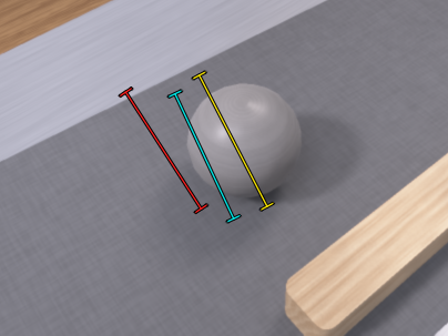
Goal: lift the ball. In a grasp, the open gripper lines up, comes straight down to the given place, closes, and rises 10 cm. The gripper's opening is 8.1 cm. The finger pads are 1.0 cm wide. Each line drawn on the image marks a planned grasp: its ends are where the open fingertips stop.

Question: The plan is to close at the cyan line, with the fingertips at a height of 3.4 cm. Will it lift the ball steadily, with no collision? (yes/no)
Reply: no
